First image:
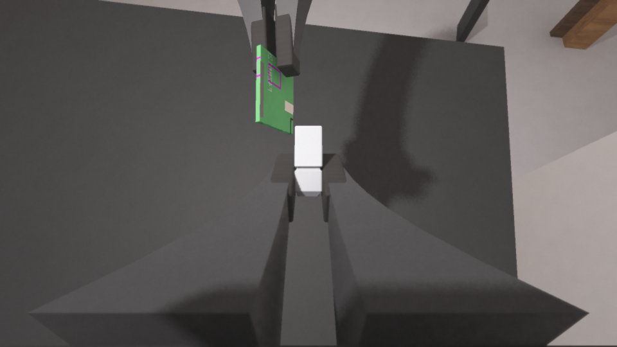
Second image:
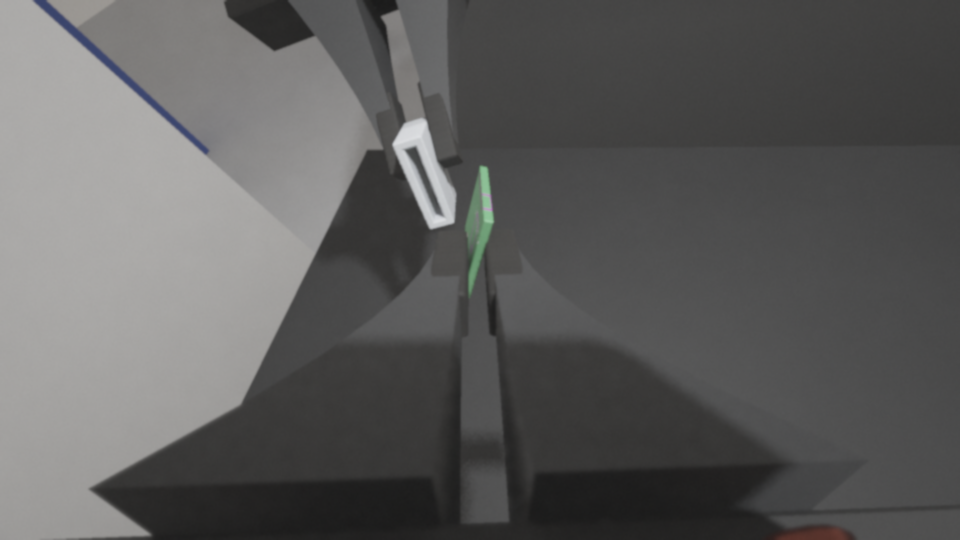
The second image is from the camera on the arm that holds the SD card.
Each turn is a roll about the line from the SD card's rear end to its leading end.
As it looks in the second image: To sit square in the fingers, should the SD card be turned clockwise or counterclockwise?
counterclockwise
